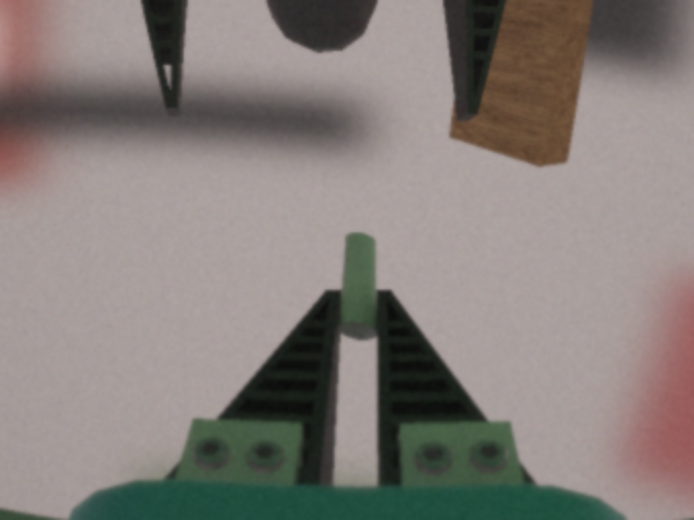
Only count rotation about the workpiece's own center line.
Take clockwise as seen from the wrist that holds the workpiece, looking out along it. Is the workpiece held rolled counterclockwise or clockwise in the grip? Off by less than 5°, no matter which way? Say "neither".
clockwise
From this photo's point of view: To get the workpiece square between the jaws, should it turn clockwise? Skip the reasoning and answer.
no
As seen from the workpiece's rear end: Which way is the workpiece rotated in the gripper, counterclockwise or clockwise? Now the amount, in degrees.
clockwise, 15°
